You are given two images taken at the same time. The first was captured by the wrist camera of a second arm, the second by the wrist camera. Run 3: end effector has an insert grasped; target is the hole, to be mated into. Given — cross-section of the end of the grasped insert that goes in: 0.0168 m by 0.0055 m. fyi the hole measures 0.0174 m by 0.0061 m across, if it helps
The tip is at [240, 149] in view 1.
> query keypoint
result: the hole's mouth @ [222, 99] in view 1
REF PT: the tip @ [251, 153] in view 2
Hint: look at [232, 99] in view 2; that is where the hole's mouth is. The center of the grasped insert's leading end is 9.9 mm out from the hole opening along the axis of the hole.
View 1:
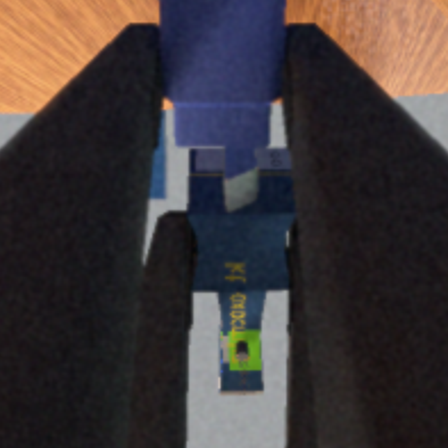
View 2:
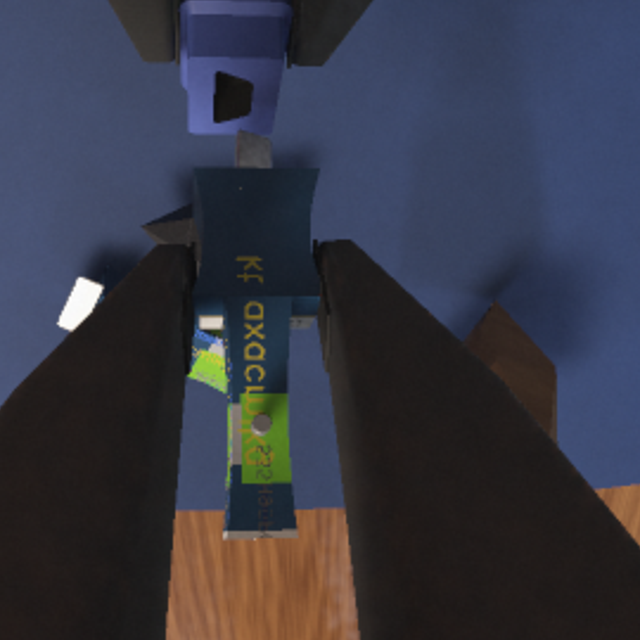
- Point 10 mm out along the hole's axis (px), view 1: [222, 147]
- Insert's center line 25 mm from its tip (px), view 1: [240, 255]
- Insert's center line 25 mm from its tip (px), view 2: [254, 310]
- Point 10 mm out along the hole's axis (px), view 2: [232, 155]
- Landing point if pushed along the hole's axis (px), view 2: [251, 97]
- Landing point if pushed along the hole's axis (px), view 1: [240, 101]
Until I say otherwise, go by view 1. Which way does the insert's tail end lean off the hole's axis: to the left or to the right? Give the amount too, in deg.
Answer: 1 degree right
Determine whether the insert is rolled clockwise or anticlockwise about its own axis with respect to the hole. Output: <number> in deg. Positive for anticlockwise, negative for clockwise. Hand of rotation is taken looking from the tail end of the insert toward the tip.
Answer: 0
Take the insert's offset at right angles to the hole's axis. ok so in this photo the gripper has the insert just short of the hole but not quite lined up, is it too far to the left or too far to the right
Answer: too far to the right
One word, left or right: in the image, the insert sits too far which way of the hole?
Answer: right
